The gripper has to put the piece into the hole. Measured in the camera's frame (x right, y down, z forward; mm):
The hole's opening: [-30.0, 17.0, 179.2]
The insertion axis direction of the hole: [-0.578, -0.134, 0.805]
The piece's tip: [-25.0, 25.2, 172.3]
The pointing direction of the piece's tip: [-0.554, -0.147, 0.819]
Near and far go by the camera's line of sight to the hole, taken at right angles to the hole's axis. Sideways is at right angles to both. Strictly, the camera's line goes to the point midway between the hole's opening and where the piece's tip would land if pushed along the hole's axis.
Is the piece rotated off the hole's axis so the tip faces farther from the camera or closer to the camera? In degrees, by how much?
1.0° farther

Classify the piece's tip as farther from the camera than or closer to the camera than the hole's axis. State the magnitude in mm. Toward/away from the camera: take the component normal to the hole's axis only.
3 mm farther

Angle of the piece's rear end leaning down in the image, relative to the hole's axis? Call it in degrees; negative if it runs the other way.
+1.4

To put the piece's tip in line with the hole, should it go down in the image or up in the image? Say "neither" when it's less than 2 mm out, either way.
up
